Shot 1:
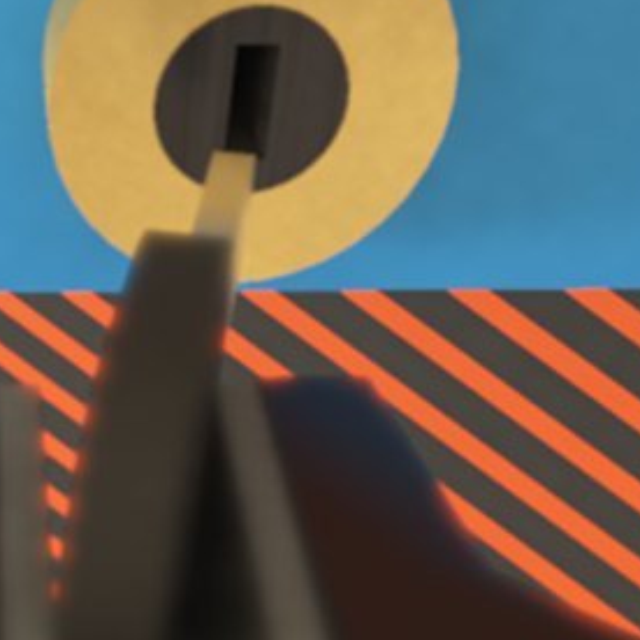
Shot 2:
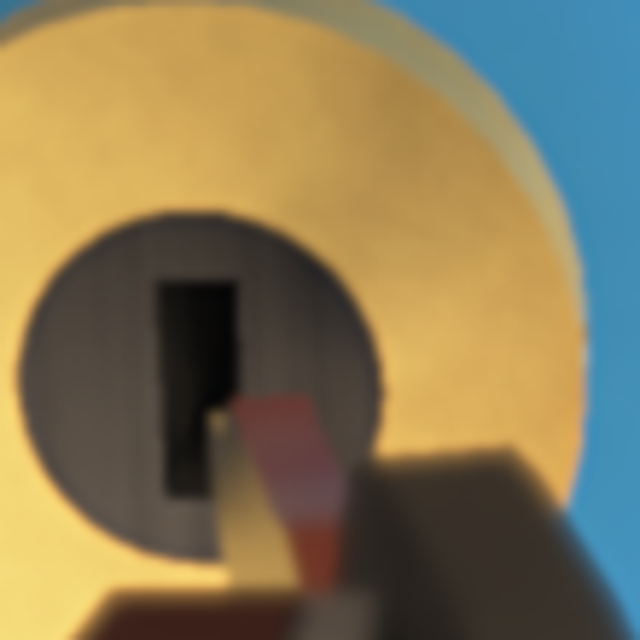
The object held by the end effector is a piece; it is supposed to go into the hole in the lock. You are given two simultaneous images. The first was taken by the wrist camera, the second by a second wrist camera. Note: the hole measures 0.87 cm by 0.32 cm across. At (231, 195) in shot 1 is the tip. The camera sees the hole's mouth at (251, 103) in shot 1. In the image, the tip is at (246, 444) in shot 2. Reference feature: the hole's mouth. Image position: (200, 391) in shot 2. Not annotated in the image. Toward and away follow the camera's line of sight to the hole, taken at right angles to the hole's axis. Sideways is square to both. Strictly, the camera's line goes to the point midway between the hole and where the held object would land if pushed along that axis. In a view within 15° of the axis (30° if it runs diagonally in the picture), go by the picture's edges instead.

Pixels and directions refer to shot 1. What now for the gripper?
Tilt the piece's back end 11° right and 9° away from the camera, pivoting on its tip. Shift the piece 0.0032 m right. Then guide it straight in.
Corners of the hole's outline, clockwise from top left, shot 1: (236, 43), (281, 43), (265, 160), (222, 160)
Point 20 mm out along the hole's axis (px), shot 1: (300, 239)
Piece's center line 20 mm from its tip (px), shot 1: (197, 338)
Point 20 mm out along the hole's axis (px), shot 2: (139, 569)
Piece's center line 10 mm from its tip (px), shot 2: (294, 553)
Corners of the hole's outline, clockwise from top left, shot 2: (153, 279), (237, 279), (247, 500), (164, 500)
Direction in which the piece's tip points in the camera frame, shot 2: [-0.24, -0.46, 0.85]
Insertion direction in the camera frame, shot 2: [0.00, -0.42, 0.91]
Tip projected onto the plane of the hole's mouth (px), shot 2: (273, 353)
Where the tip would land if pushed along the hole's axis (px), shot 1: (209, 123)
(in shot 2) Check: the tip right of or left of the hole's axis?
Right
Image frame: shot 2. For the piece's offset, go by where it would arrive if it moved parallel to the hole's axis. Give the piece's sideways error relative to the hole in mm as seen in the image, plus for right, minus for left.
+2.2 mm
